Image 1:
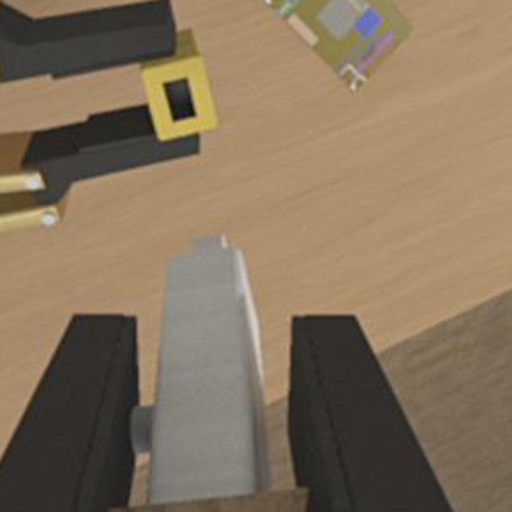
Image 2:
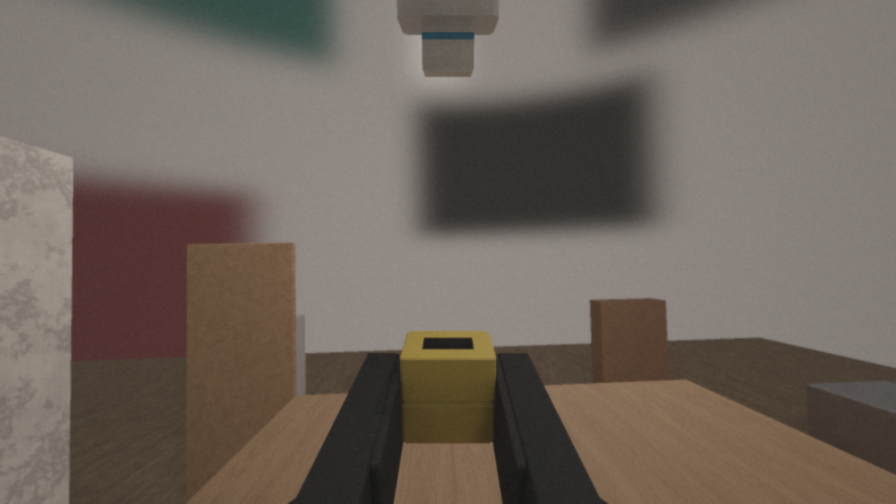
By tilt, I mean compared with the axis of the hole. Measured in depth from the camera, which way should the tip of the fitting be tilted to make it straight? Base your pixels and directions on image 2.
Toward the camera
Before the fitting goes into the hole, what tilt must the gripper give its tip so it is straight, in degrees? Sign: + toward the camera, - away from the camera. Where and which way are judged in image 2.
+8°
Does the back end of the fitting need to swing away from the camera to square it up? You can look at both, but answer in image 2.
Yes
